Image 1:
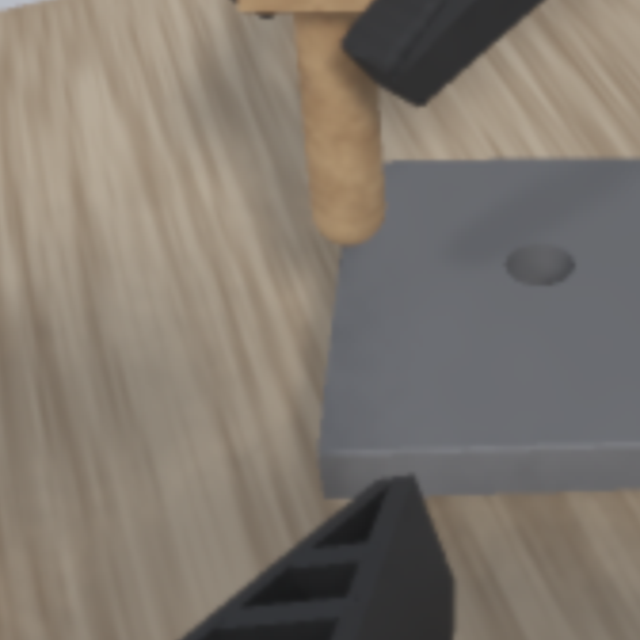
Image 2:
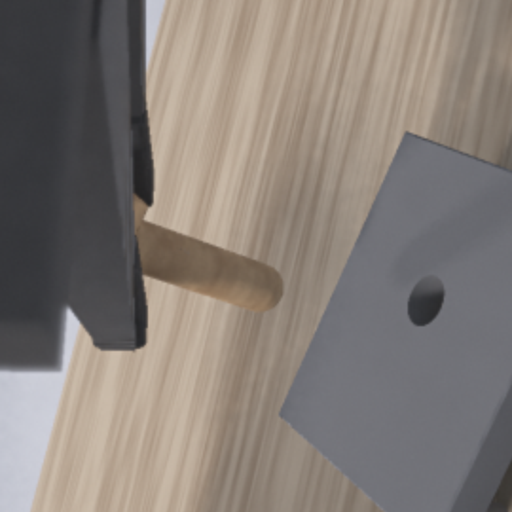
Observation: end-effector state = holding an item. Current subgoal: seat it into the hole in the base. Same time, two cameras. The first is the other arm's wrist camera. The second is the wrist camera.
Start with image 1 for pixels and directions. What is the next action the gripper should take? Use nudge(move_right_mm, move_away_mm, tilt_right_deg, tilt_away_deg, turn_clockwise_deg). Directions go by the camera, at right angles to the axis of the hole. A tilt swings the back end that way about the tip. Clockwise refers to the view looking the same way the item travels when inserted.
nudge(21.4, 8.8, 0, 0, 0)
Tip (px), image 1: (351, 237)
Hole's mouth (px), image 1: (540, 264)
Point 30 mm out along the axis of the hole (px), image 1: (542, 43)
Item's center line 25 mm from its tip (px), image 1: (335, 35)
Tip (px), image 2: (278, 294)
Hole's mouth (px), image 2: (425, 300)
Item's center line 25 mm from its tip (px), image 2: (149, 249)
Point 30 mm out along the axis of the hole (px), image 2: (269, 242)
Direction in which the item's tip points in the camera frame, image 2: [0.80, 0.27, 0.53]
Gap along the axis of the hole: 11.8 mm
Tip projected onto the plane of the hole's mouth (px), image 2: (334, 313)
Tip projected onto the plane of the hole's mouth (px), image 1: (359, 322)
